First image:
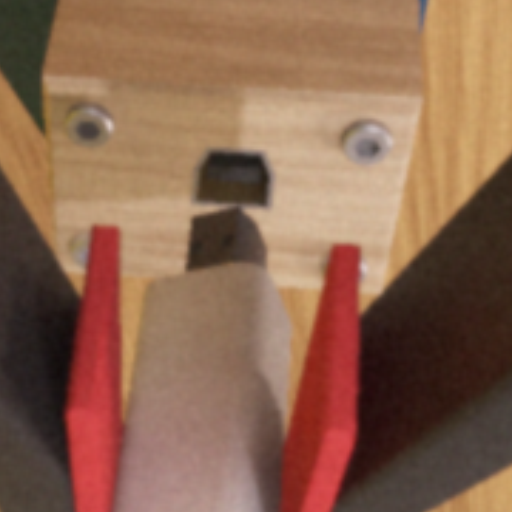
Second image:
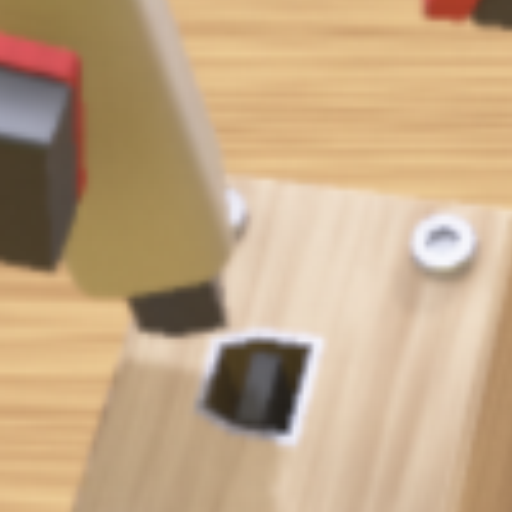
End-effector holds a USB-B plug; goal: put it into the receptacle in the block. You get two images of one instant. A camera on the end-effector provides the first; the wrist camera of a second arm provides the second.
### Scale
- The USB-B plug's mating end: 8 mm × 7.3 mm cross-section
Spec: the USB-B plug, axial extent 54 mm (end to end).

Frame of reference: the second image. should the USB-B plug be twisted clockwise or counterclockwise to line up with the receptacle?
clockwise

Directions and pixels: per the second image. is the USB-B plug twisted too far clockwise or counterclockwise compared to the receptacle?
counterclockwise

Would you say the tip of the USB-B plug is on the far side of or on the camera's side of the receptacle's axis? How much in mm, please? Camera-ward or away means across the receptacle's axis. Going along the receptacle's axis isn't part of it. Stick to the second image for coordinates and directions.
1.6 mm to the far side

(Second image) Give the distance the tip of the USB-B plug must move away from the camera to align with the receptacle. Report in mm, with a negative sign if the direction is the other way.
-1.6

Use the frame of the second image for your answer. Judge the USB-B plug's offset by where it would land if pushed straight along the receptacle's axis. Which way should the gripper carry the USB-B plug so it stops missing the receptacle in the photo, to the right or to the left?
It should carry it to the right.

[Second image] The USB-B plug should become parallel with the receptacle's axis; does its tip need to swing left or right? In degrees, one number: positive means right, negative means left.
-1
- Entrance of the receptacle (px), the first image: (233, 178)
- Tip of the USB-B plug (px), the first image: (225, 232)
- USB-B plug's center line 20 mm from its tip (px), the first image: (212, 363)
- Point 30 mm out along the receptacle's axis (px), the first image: (218, 361)
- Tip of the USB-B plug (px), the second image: (180, 296)
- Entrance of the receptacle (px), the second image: (256, 382)
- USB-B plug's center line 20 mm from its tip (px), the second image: (125, 159)
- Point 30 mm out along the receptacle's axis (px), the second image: (184, 184)
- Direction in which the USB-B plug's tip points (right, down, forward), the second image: [0.27, 0.65, 0.71]
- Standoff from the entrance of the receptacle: 13.6 mm
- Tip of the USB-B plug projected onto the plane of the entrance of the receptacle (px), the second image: (213, 380)
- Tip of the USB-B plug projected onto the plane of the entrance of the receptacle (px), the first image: (231, 154)

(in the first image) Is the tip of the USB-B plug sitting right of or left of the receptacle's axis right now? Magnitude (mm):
0.4 mm left
